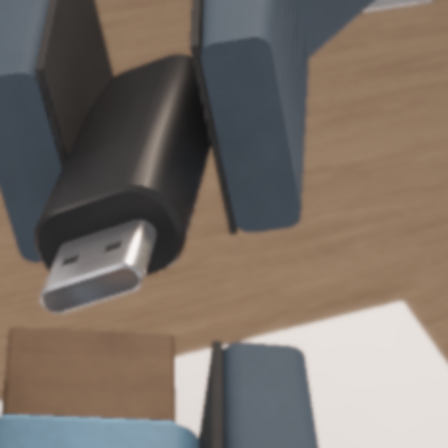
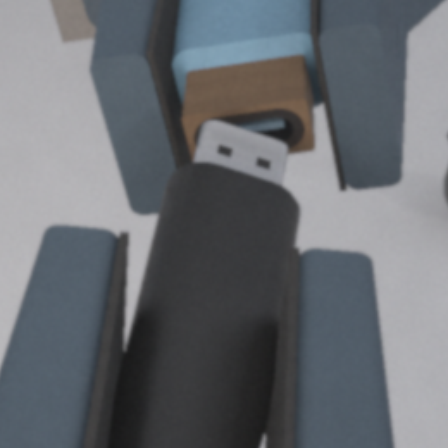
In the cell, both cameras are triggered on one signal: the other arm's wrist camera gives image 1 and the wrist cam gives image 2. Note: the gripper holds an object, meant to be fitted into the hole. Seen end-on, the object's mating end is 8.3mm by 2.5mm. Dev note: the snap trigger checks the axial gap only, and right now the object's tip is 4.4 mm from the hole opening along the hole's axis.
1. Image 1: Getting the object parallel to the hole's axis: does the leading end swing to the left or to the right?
Right
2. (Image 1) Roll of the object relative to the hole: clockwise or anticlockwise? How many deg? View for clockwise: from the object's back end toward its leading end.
29.8° clockwise
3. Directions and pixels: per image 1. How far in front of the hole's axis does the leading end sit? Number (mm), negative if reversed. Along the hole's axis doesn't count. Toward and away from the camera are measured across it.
2.7
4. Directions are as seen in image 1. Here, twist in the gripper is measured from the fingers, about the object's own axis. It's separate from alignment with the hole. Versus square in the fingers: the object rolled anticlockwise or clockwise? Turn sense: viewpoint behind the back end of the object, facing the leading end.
Clockwise
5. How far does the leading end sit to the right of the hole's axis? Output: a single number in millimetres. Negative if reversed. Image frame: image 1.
-0.2
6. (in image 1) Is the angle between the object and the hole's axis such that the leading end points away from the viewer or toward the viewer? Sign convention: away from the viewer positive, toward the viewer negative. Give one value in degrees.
-12.7
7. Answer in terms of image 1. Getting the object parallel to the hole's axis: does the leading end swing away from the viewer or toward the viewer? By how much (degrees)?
12.7° away
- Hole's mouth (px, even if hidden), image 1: (90, 359)
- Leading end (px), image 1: (90, 290)
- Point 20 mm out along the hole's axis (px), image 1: (96, 178)
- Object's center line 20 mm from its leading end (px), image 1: (135, 166)
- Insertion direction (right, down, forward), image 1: [0.02, 0.65, -0.76]
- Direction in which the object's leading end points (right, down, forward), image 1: [-0.14, 0.45, -0.88]
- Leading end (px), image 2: (245, 137)
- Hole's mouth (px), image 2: (249, 133)
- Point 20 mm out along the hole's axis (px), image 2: (245, 272)
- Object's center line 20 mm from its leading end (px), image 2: (208, 322)
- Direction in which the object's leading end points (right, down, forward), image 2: [0.13, -0.72, 0.68]
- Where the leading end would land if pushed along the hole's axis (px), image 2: (246, 110)
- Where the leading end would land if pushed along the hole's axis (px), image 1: (88, 334)
